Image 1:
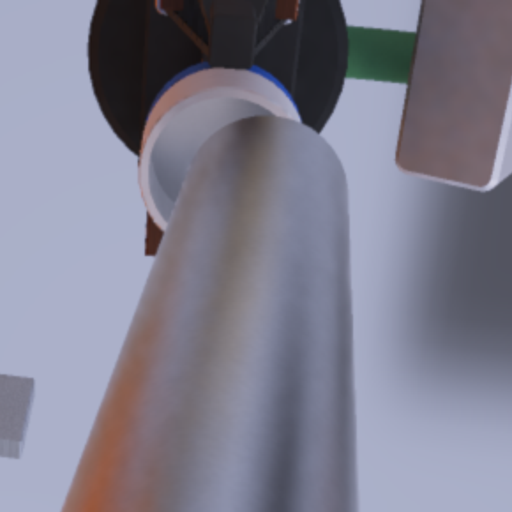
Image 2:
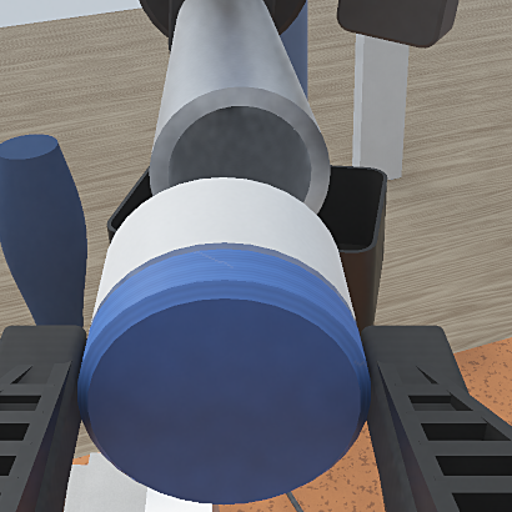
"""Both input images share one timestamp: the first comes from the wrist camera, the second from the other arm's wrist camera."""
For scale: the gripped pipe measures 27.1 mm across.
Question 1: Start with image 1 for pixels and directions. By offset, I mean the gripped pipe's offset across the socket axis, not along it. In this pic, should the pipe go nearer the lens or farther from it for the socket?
Farther

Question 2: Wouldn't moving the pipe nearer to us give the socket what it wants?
No

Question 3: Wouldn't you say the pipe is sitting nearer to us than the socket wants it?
Yes

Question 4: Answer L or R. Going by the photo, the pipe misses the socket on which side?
R

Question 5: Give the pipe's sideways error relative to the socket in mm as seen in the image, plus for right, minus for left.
+7 mm

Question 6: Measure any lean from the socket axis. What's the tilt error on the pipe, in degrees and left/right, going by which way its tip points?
6° right

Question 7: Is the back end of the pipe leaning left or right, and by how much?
Left, 6°
